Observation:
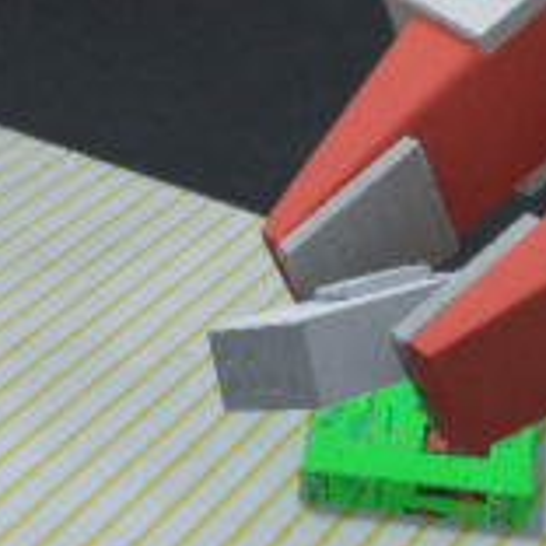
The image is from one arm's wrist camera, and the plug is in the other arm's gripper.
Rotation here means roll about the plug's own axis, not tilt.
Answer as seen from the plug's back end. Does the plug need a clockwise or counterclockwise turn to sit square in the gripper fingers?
counterclockwise

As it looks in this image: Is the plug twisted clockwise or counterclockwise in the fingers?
counterclockwise

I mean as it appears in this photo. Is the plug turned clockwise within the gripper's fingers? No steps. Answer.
no
